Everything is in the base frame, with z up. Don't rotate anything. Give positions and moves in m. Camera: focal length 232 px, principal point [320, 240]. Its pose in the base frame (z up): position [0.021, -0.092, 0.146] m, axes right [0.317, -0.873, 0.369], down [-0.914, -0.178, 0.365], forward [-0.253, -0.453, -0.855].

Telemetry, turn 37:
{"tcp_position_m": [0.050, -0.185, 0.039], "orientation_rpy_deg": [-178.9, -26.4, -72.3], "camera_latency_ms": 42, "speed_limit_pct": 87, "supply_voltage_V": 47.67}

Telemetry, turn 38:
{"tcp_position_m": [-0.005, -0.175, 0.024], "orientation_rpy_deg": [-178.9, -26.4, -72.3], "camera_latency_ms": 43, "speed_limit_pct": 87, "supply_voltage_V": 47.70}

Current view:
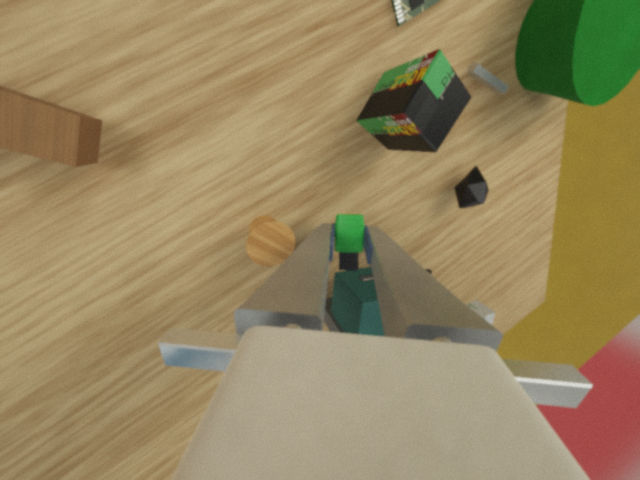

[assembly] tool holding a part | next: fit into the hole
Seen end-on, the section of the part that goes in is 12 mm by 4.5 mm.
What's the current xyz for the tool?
[-0.005, -0.175, 0.024]
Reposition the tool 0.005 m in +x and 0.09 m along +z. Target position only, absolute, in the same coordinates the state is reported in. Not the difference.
[0.000, -0.175, 0.114]
